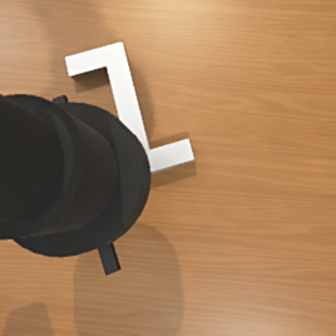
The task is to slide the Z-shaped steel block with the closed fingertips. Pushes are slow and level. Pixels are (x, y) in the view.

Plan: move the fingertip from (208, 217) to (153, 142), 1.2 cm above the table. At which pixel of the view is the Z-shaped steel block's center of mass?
(129, 109)

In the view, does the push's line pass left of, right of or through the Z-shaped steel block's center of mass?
Through it

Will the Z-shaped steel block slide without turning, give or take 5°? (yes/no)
yes
